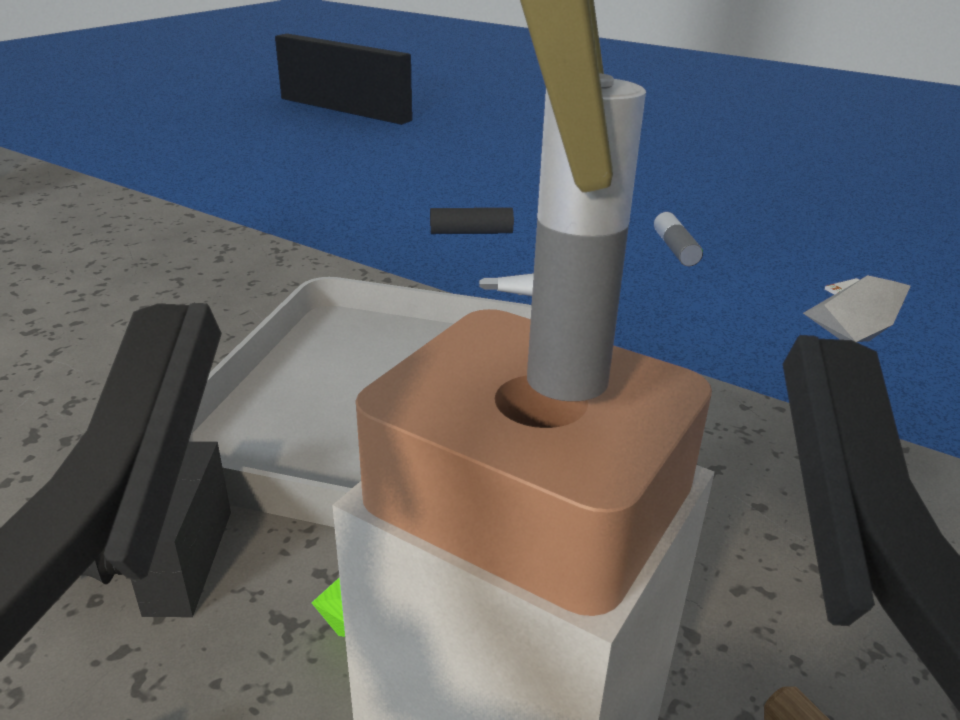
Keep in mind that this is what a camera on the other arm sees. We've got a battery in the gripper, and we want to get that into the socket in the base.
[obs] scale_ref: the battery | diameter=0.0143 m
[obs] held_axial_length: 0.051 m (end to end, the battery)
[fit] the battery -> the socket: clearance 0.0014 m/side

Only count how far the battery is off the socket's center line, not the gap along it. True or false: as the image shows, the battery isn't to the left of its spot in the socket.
True
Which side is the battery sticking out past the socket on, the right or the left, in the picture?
right
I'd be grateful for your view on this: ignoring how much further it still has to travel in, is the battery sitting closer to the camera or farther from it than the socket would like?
closer
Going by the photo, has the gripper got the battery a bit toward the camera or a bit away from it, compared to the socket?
A bit toward the camera, 2.7 mm.
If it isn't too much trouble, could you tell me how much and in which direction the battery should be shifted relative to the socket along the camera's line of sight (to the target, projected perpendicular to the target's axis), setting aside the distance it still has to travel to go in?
2.7 mm away from the camera
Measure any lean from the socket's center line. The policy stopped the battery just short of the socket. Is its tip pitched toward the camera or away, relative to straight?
Its tip is pitched toward the camera.
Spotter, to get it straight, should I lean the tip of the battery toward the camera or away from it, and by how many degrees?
Away from the camera, 2°
